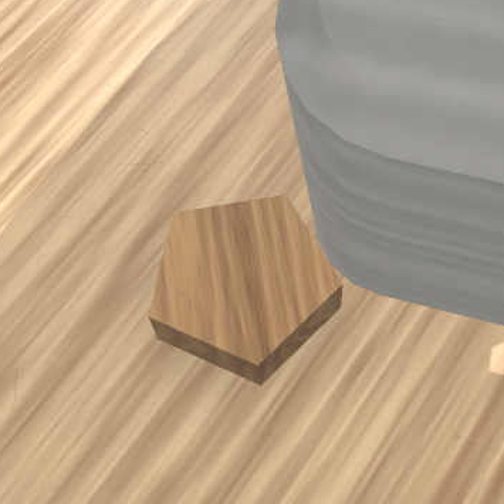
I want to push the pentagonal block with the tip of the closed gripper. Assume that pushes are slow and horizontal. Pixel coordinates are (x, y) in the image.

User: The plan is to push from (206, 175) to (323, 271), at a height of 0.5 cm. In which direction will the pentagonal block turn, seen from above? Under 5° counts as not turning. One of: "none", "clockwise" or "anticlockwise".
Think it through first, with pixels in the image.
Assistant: In the image, it goes mostly right.
The center of mass is at (243, 284).
The push's line passes above the center of mass.
Pushing right, above the center of mass, turns it clockwise.
Answer: clockwise
